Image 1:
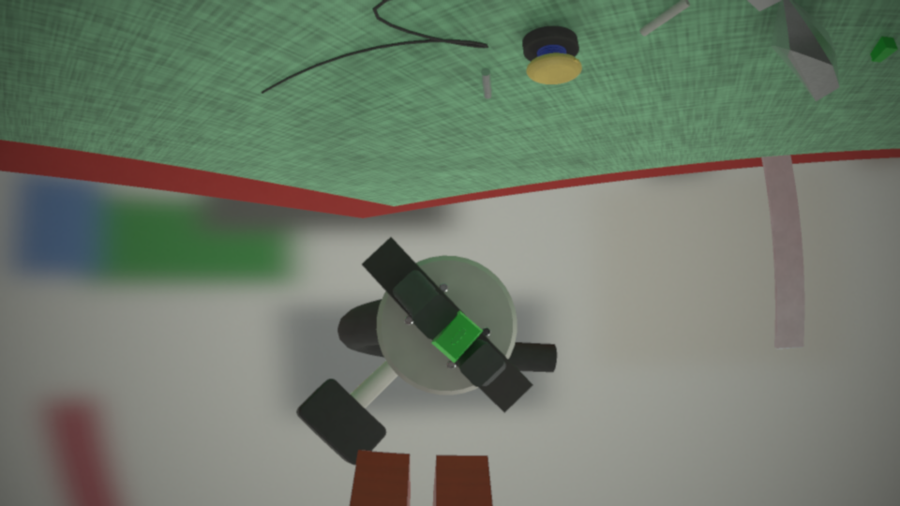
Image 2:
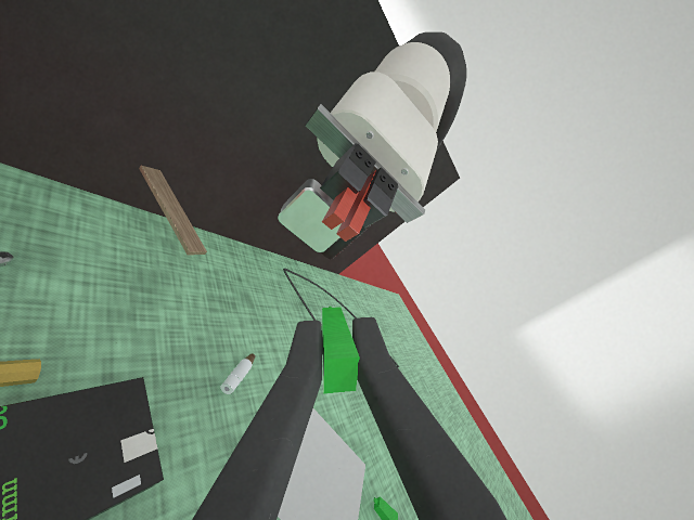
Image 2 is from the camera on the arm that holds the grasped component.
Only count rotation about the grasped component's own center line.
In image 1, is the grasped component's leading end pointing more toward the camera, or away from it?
Toward
